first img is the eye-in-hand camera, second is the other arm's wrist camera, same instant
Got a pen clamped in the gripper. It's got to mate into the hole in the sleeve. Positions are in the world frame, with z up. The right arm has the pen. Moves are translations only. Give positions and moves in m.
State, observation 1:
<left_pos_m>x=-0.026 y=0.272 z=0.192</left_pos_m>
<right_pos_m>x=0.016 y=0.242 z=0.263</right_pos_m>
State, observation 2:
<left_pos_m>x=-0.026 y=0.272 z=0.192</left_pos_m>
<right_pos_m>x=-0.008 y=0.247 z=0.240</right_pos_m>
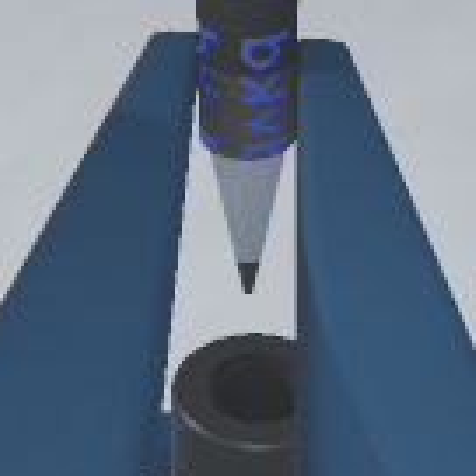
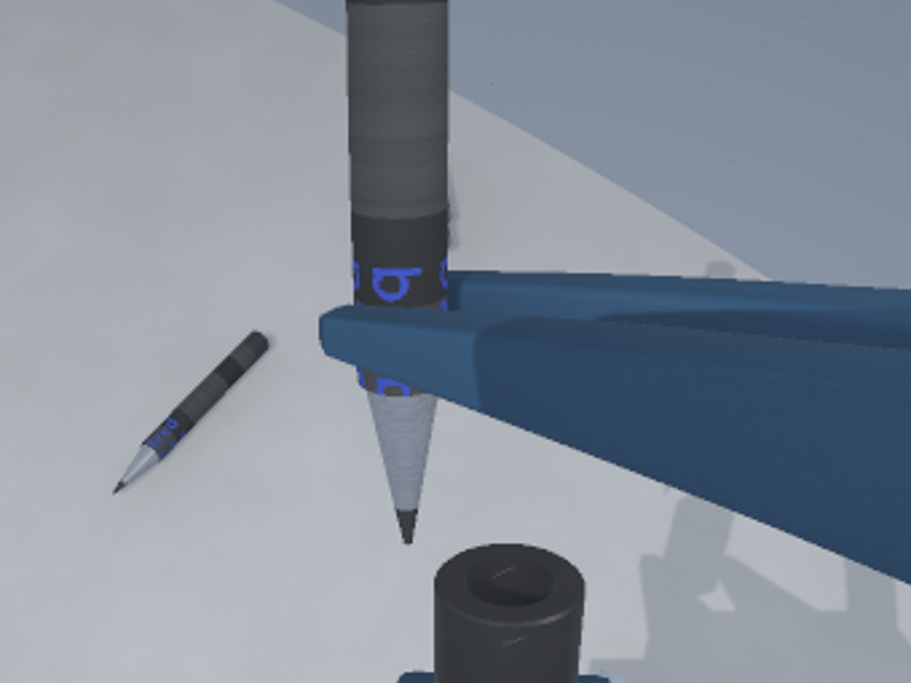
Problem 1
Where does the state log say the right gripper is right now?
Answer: x=-0.008 y=0.247 z=0.240
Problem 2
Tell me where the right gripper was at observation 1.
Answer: x=0.016 y=0.242 z=0.263
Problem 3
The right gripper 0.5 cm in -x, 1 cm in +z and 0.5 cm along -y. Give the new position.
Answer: x=-0.013 y=0.242 z=0.250
